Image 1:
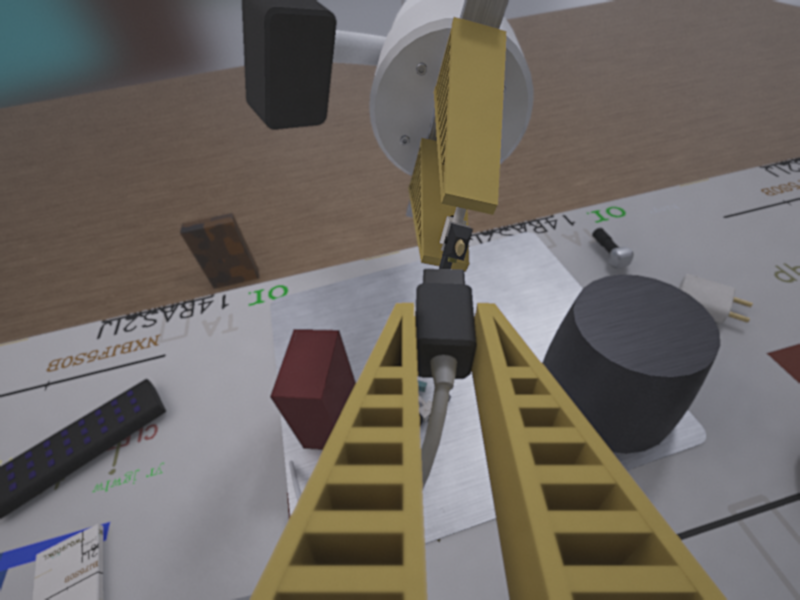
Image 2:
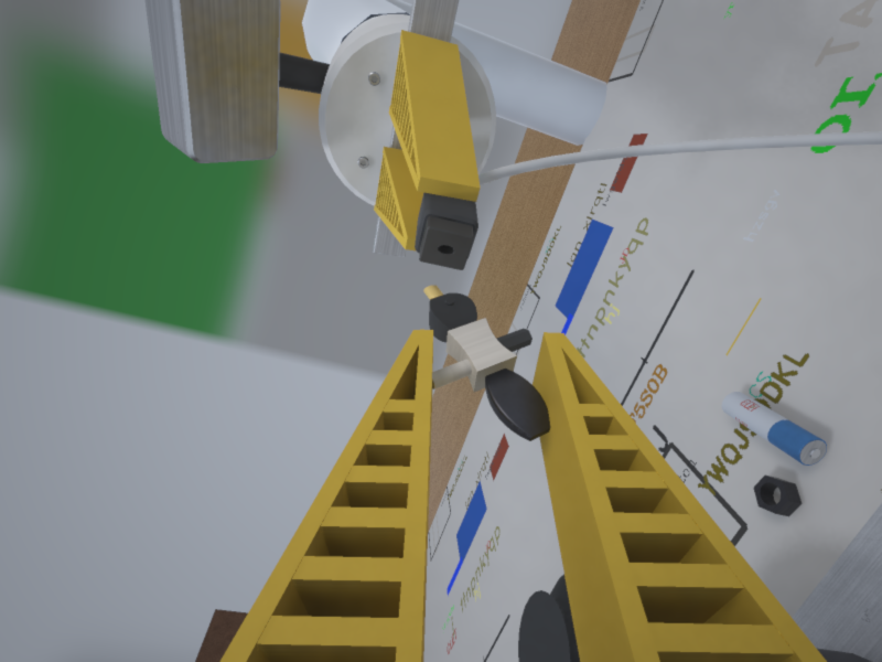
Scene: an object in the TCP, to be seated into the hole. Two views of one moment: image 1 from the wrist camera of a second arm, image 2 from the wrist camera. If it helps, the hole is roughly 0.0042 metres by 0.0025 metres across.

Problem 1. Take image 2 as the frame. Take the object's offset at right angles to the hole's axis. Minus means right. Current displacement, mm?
3.7 mm
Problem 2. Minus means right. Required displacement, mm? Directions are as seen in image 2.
-3.7 mm
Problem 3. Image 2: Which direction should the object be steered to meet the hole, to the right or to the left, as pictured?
It should be steered to the right.
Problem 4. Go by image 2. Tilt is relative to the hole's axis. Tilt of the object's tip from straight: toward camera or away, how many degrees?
Toward, 6.7°
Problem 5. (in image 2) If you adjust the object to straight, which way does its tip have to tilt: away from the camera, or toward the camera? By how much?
Away from the camera, 6.7 degrees
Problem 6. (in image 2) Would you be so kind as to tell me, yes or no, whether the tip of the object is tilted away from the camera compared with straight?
No
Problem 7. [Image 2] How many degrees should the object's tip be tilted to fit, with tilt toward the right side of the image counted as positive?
28.6°
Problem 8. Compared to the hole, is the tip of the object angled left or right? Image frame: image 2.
Left.
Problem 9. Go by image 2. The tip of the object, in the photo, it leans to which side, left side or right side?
left
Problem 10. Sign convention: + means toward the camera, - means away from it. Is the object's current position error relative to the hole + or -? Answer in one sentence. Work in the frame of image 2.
The error is -.
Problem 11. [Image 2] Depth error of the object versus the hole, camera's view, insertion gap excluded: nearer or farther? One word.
farther
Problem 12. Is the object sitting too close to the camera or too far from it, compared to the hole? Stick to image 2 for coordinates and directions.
Too far
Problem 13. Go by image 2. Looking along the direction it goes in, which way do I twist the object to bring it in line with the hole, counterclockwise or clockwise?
Twist it 12.7° clockwise.
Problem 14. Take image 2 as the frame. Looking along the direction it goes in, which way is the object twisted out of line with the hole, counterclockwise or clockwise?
It's twisted 12.7° counterclockwise out of line.
